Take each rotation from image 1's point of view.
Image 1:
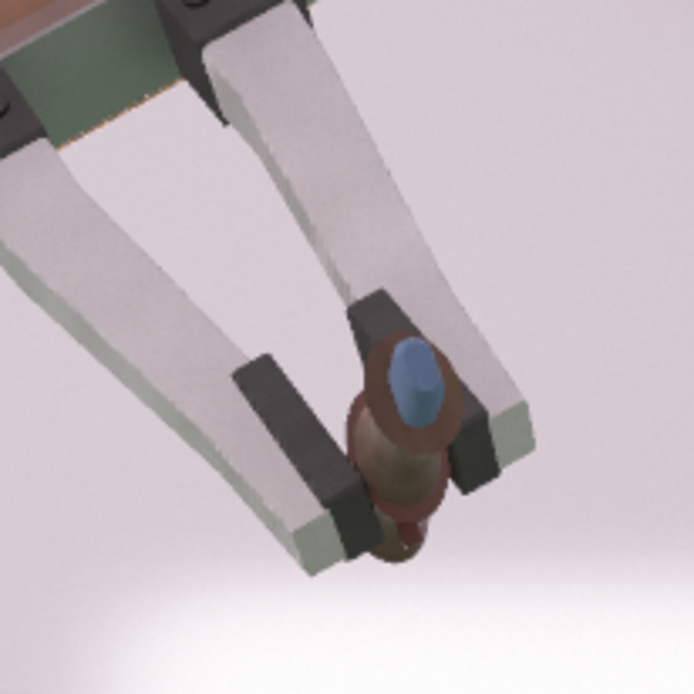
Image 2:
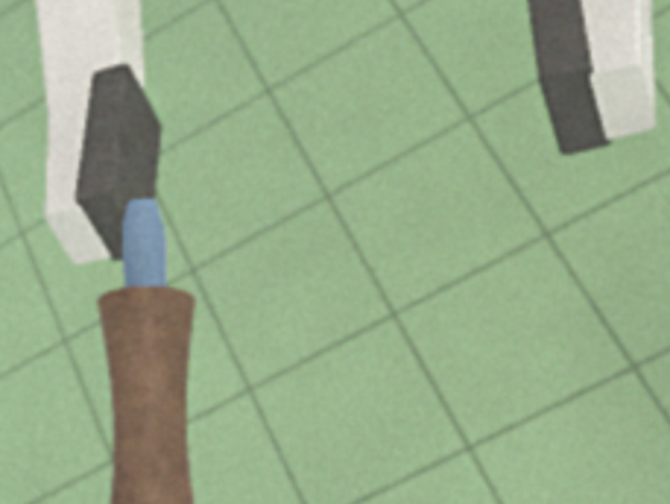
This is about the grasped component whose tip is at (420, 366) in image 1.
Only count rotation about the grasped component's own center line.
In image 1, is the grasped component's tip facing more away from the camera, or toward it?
Toward

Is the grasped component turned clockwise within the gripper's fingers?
Yes

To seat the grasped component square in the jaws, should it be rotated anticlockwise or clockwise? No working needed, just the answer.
Anticlockwise
